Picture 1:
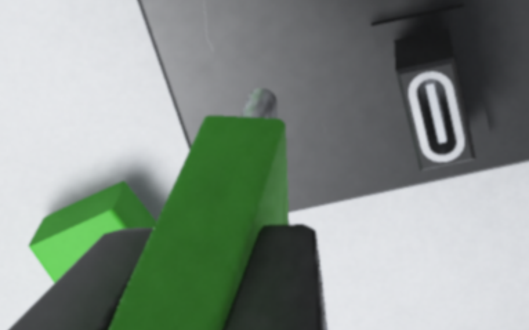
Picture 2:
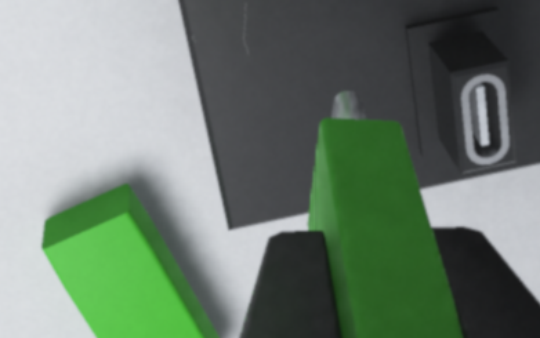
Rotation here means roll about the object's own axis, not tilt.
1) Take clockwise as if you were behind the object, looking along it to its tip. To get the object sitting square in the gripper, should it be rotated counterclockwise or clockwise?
Counterclockwise
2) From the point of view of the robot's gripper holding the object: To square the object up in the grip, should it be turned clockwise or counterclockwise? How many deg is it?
Counterclockwise, 5°
